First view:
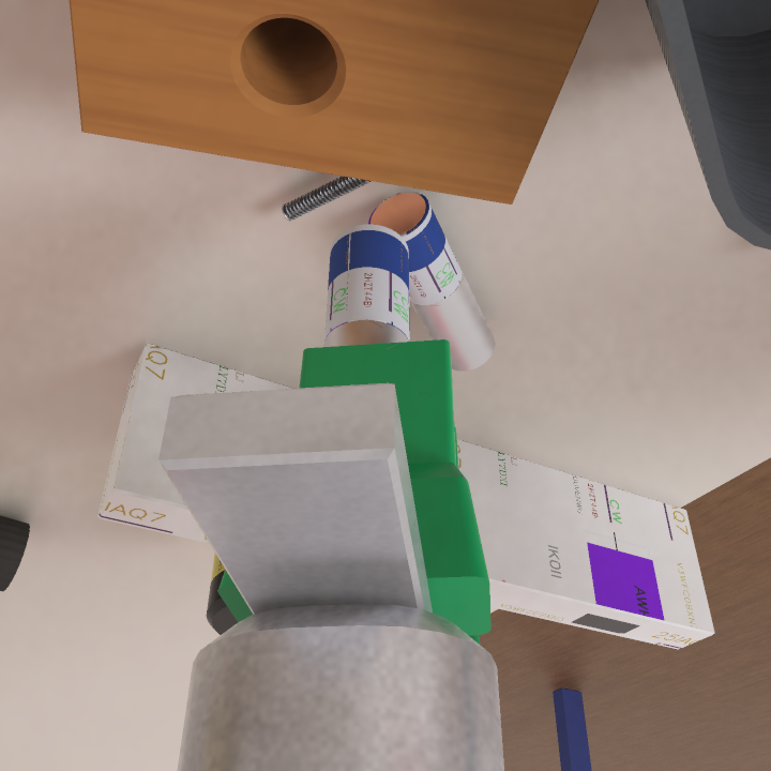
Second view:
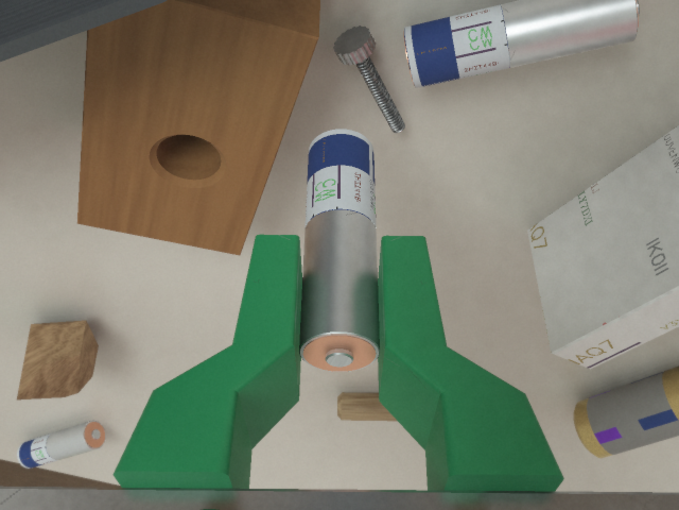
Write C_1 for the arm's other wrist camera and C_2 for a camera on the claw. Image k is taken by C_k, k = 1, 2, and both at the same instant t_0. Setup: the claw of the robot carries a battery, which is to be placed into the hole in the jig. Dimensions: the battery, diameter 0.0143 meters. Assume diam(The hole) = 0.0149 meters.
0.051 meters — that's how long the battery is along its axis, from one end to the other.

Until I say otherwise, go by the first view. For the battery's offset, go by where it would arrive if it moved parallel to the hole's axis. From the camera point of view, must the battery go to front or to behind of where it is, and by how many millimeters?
To front, 32.9 mm
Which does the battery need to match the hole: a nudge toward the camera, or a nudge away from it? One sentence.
It needs a nudge toward the camera.
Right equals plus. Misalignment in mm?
15.6 mm
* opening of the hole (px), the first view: [288, 68]
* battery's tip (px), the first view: [369, 252]
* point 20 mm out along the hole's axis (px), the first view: [277, 151]
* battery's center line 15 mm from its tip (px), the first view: [367, 313]
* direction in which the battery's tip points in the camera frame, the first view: [0.01, -0.80, 0.60]
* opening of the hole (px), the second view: [188, 162]
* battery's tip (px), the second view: [341, 151]
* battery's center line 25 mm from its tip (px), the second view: [340, 242]
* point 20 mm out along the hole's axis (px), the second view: [175, 229]
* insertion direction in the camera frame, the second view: [0.01, -0.80, 0.60]
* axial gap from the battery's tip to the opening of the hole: 4.4 mm
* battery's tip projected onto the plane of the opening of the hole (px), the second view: [341, 137]
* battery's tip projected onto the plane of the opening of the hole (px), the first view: [370, 235]
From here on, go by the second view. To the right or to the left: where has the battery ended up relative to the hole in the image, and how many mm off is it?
To the right, 33.8 mm
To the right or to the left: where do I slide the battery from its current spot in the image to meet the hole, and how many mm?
To the left, 33.8 mm
